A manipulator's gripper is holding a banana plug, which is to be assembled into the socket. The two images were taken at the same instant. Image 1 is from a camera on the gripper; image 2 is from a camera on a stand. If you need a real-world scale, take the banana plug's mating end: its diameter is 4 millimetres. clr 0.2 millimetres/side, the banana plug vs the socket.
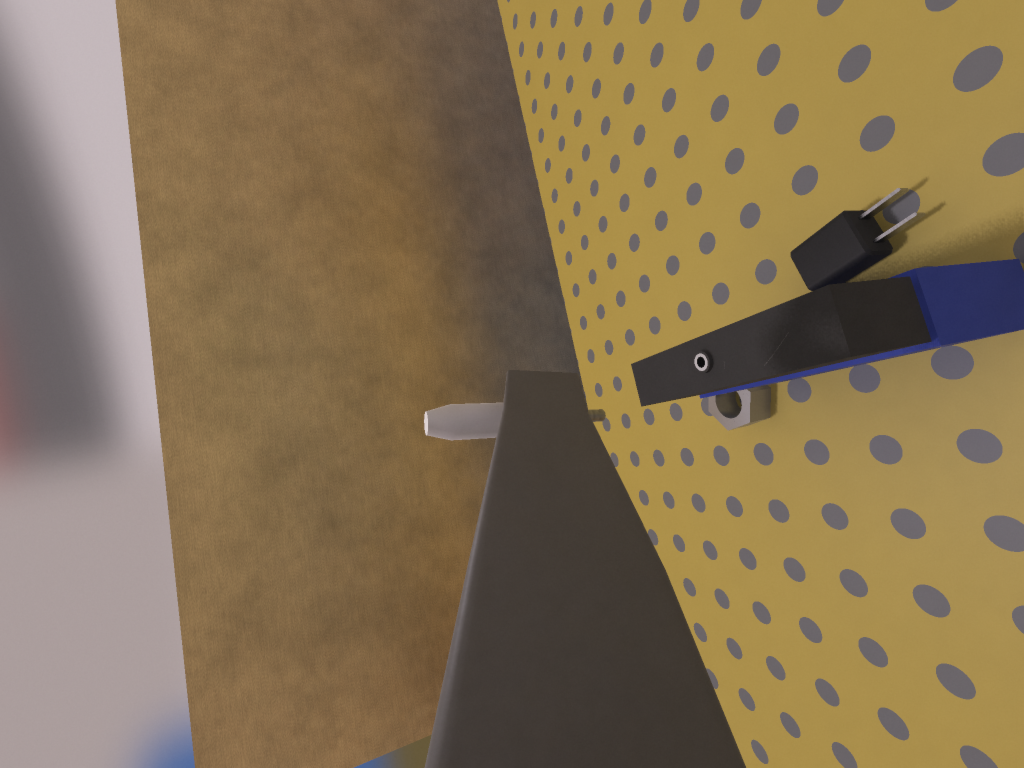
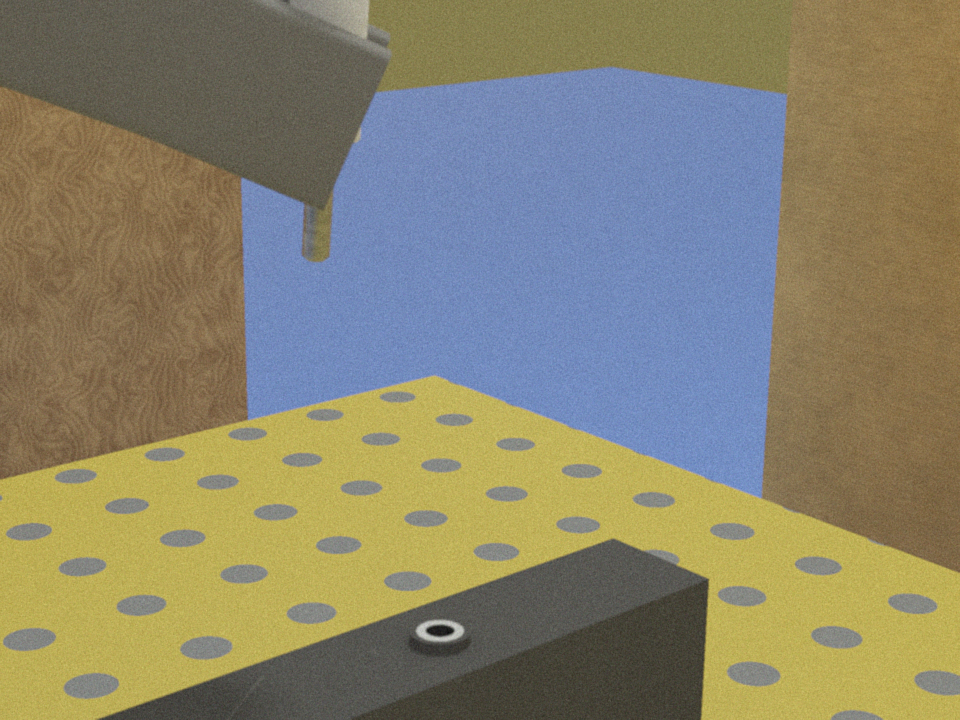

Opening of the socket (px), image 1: (701, 362)
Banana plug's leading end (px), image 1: (603, 415)
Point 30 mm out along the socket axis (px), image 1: (638, 372)
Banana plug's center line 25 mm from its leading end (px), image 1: (532, 418)
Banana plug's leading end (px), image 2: (315, 258)
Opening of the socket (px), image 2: (440, 630)
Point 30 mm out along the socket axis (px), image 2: (441, 441)
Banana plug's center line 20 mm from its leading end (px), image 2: (322, 121)
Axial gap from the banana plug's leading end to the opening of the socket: 56 mm
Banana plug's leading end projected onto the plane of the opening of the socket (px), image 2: (321, 623)
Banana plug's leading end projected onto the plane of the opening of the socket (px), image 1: (733, 389)

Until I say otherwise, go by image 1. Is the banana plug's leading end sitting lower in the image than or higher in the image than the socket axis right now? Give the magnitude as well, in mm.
12 mm lower

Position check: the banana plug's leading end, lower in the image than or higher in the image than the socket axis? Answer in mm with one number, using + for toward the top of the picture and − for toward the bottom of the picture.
-12

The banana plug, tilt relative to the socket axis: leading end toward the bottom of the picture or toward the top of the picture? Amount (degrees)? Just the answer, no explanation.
8° down

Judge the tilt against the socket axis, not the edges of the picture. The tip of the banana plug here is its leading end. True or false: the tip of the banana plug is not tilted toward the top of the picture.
True

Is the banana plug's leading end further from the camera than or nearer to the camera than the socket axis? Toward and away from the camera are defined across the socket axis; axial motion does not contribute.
Nearer
